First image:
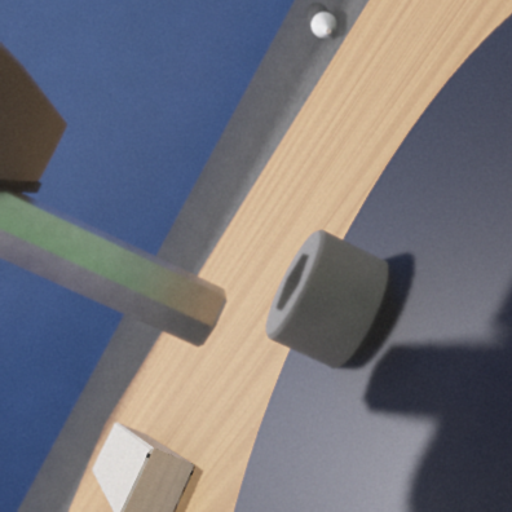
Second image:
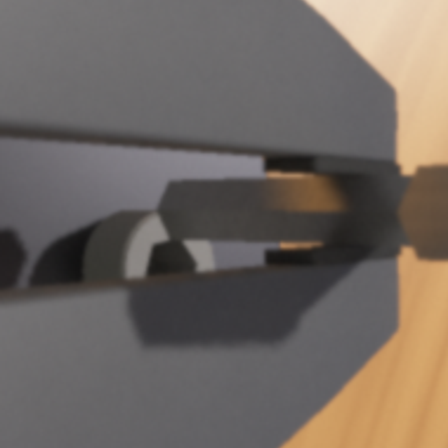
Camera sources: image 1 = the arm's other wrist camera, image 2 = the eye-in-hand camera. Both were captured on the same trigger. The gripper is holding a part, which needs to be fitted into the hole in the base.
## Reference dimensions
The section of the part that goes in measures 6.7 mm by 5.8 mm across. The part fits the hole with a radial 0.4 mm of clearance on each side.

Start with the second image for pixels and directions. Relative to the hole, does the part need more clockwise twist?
No.

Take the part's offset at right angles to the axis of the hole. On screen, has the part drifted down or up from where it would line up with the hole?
Up

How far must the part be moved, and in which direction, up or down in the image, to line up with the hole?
6 mm down

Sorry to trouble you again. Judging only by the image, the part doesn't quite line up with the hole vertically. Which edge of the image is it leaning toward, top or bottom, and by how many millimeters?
Top, 6 mm

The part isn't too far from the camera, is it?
No, it isn't.

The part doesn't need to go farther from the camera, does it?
Yes, it does.
